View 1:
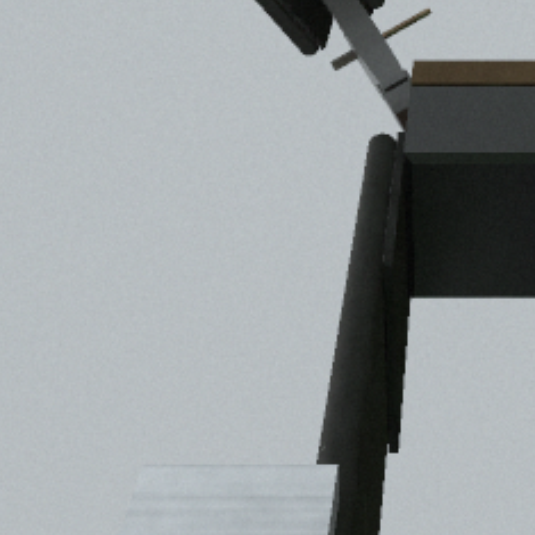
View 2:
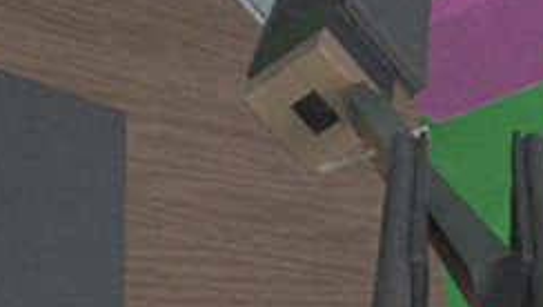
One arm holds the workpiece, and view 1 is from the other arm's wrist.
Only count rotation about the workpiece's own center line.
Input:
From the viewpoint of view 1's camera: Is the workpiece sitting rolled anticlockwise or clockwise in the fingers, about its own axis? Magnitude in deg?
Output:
15° clockwise
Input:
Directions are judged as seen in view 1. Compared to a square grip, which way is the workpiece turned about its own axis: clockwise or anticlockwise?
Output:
Clockwise
